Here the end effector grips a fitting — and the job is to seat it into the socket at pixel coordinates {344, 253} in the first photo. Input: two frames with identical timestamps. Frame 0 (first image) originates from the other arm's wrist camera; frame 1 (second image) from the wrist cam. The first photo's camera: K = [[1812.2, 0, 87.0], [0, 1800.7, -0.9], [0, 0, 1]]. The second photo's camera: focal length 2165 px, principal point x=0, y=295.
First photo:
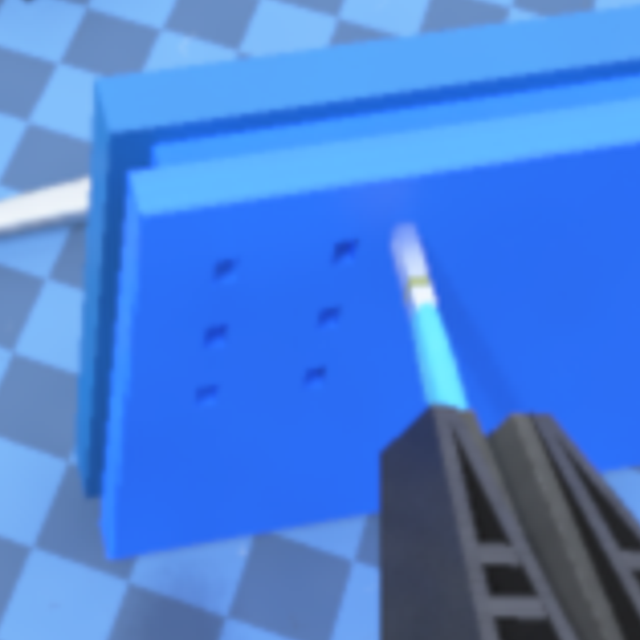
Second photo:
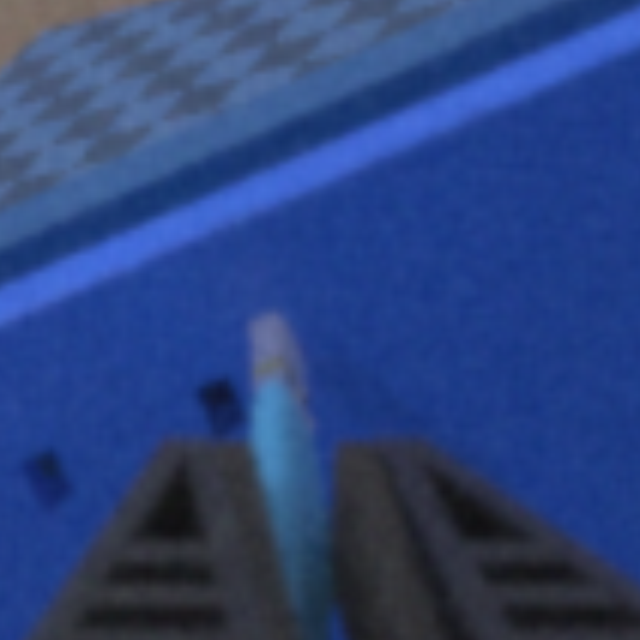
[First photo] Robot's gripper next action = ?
Tilt the fitting's rear end 6° to the right, pivoting on its tip. Roll it 4° clockwise, as seen from its rear end. Shift the fitting 6.2 mm to the left and 1.6 mm away from the viewer. Then guide it straight in.

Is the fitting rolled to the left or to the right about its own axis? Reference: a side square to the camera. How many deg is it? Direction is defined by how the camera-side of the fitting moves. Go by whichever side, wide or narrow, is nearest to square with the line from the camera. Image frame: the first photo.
Hard to tell from this view: probably between 6° right and 56° right. A closer look or another angle would help.

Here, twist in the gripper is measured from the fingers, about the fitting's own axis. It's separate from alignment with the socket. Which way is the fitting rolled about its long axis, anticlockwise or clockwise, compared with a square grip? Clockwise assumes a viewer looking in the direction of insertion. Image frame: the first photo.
anticlockwise

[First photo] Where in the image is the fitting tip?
x=402, y=233

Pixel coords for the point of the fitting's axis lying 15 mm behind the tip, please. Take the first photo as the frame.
x=436, y=364

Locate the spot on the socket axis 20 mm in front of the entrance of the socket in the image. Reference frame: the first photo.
x=406, y=424

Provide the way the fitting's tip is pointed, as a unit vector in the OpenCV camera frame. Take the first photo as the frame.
[-0.10, -0.75, 0.65]

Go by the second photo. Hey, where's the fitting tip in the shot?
x=277, y=339

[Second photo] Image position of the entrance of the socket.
x=222, y=409

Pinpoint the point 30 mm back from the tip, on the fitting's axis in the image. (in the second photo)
x=297, y=607

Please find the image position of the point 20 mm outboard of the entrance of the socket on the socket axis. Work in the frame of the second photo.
x=255, y=561

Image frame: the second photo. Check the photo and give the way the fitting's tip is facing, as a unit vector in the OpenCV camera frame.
[0.08, -0.45, 0.89]

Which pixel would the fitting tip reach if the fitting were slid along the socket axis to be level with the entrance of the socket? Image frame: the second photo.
x=275, y=332

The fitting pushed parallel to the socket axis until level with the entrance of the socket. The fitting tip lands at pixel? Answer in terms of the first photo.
x=398, y=224
